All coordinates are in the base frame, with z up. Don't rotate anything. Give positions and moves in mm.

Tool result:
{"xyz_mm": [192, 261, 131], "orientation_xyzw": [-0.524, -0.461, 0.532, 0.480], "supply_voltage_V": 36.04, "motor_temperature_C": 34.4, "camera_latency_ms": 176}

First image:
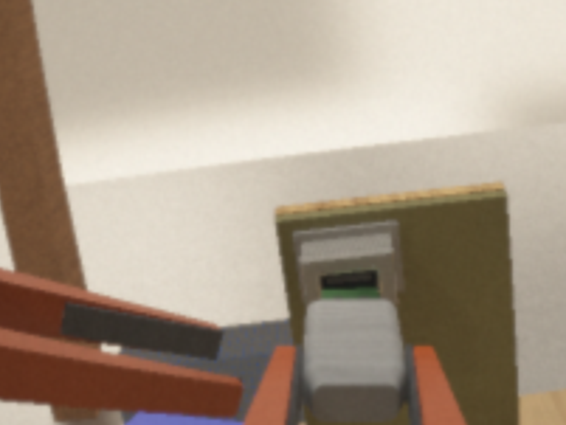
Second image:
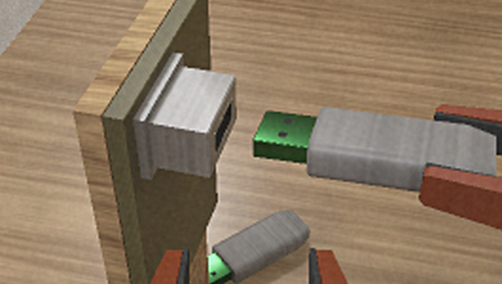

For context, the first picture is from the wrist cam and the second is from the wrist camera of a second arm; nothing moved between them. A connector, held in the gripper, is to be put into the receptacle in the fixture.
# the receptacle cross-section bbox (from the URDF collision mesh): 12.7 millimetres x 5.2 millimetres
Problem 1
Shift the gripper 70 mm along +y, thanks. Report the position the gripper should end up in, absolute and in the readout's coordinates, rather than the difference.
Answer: [192, 331, 131]
